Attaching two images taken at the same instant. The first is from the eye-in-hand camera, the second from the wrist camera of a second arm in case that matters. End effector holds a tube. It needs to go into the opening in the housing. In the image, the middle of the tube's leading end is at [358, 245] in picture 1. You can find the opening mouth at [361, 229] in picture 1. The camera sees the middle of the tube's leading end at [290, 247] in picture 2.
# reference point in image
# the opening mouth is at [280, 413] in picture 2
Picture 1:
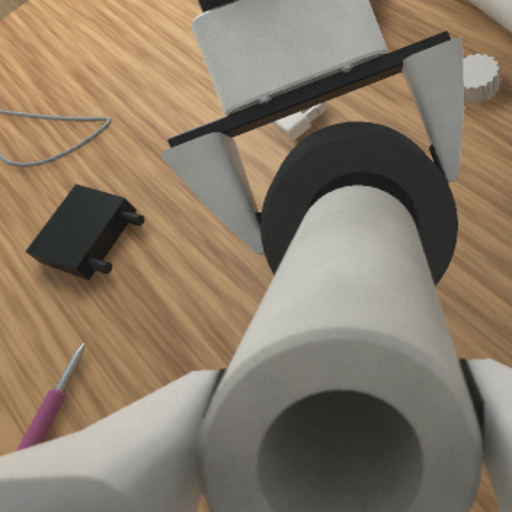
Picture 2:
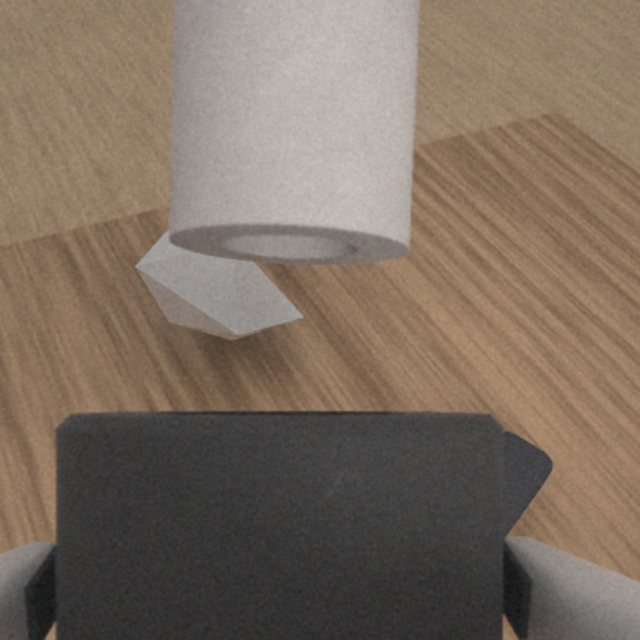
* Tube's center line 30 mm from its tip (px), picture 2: [296, 65]
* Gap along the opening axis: 27.8 mm
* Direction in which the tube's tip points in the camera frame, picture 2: [-0.04, 1.00, 0.05]
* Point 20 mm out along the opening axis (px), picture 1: [363, 243]
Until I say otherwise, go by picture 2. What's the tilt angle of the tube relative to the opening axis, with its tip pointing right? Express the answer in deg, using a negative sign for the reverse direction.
-2
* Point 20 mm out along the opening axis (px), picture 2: [281, 296]
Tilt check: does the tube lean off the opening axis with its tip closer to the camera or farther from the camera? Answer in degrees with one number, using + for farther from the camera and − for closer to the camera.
+3
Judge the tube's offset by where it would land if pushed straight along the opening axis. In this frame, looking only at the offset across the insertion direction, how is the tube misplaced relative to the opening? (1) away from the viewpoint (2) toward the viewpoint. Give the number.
2
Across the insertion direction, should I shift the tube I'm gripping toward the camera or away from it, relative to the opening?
I should shift it away from the camera.
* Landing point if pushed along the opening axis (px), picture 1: [356, 225]
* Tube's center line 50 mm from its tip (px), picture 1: [354, 289]
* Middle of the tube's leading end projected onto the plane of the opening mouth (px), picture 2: [289, 413]
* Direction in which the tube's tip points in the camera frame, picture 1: [-0.04, -0.21, 0.98]
